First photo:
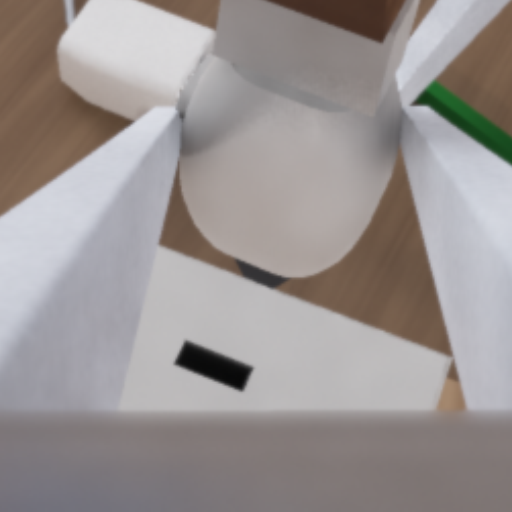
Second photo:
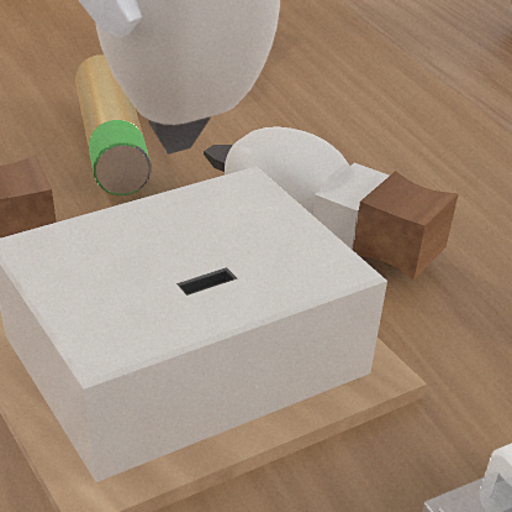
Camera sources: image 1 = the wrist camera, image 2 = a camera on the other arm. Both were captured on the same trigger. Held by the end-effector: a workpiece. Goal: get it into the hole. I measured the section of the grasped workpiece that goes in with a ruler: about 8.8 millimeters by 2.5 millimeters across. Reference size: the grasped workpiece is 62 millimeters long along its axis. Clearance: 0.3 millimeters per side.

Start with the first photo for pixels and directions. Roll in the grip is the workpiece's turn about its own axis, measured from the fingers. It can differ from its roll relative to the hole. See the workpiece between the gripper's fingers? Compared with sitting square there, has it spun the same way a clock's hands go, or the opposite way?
It has spun the same way as a clock's hands, by 22°.
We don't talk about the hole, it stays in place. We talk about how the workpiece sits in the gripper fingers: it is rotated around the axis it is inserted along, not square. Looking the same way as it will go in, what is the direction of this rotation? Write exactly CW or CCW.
CW
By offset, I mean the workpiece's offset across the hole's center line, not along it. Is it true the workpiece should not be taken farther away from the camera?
No
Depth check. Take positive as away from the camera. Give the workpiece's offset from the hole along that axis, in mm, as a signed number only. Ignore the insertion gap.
-1
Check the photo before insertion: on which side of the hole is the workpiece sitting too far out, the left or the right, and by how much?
The right, 5 mm
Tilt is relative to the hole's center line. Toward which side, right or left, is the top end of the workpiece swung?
right
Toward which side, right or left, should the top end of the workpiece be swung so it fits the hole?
left
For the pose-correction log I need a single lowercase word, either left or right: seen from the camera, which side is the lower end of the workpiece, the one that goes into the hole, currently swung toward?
left
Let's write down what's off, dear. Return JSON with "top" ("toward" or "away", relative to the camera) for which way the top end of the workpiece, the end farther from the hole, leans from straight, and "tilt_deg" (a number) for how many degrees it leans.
{"top": "away", "tilt_deg": 10}
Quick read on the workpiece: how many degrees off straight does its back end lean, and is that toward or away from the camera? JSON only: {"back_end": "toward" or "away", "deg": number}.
{"back_end": "away", "deg": 10}
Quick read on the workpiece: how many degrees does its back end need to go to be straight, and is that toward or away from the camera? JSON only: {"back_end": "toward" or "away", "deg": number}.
{"back_end": "toward", "deg": 10}
